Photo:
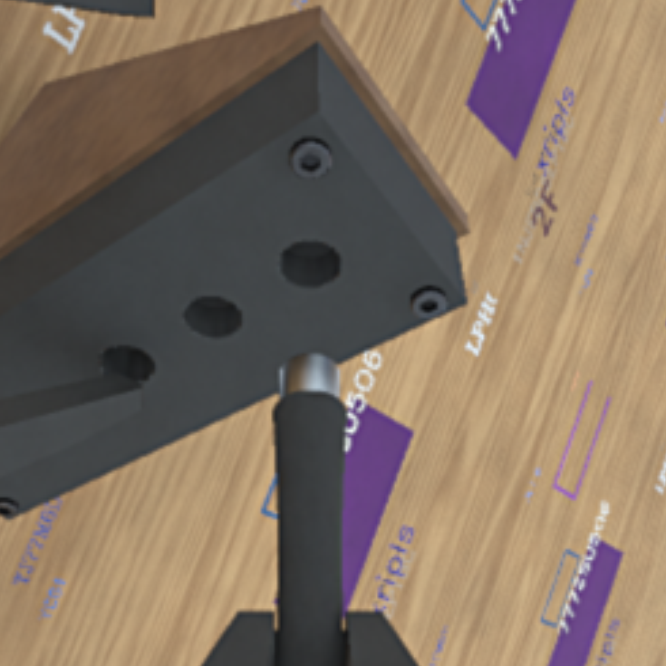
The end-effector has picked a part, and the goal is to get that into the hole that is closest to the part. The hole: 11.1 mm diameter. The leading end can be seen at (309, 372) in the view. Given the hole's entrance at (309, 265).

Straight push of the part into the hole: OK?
Yes. It's lined up and straight, so slide it straight in.
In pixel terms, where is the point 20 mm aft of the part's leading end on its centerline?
(309, 474)
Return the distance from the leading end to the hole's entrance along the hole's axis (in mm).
25.9
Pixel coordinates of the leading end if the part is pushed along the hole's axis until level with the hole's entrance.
(309, 265)
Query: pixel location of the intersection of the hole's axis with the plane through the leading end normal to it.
(309, 372)
